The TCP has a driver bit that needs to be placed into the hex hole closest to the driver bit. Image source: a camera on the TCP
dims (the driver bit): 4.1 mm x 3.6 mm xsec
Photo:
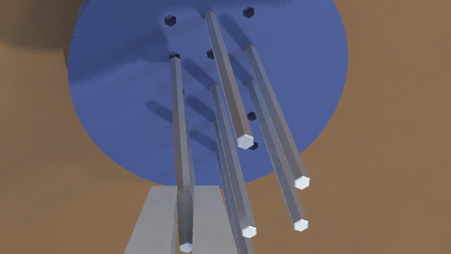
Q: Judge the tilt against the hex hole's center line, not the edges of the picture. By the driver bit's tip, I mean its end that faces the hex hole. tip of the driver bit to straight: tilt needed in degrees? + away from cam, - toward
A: +6°
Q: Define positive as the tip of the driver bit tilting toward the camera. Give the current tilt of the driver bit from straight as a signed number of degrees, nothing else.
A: 6
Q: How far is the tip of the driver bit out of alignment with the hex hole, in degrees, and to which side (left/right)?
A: 2 degrees, right
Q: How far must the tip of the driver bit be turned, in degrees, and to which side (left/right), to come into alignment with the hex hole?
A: 2 degrees, left
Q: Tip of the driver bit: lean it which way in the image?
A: Left
